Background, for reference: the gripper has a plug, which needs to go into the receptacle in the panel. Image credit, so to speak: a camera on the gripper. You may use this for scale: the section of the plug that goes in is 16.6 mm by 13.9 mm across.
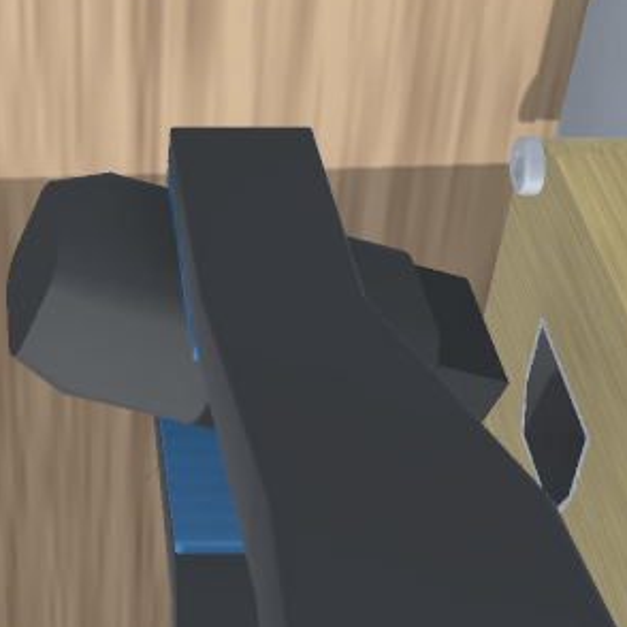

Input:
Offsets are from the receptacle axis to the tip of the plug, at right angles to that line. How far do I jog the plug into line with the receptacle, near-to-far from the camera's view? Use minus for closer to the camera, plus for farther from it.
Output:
+3 mm

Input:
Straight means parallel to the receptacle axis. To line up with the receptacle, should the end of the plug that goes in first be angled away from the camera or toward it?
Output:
toward

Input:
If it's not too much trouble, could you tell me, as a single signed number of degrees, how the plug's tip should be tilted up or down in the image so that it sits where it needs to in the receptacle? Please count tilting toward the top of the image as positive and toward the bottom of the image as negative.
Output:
+13°

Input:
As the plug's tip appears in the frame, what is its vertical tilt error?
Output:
Tip tilted down

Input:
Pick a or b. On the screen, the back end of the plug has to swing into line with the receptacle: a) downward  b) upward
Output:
a

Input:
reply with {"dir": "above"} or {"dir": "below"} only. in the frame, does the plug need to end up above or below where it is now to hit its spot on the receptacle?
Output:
{"dir": "below"}

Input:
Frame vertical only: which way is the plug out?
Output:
Toward the top
